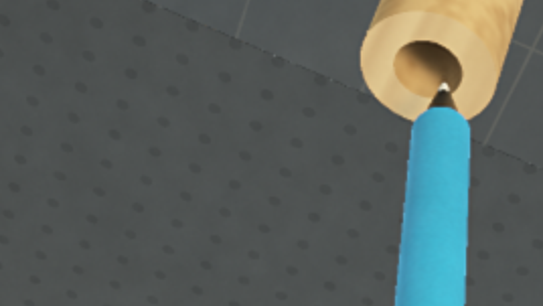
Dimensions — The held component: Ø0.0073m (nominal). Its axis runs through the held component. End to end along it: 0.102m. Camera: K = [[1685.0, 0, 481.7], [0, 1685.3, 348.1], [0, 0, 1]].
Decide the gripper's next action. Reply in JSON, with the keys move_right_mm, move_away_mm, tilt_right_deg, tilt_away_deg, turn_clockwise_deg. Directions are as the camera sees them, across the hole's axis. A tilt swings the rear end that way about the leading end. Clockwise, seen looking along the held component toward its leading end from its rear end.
{"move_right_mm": -2.7, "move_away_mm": 0.8, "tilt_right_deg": -7, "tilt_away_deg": 15, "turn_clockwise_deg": 0}
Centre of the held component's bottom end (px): (444, 85)
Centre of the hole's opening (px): (428, 69)
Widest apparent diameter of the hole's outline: 71 px
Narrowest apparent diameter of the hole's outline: 55 px
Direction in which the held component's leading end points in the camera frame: [0.01, -0.57, 0.82]
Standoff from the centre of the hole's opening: 2.9 mm
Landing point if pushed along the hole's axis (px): (448, 72)
